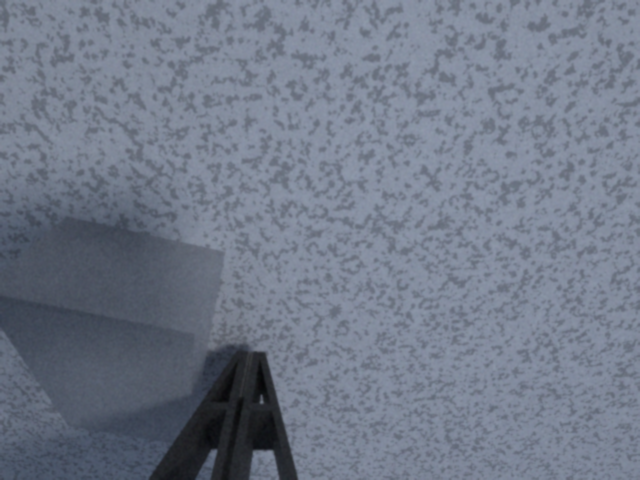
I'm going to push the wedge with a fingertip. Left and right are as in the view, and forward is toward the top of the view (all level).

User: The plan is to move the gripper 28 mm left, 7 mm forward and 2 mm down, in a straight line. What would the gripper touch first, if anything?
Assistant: The wedge
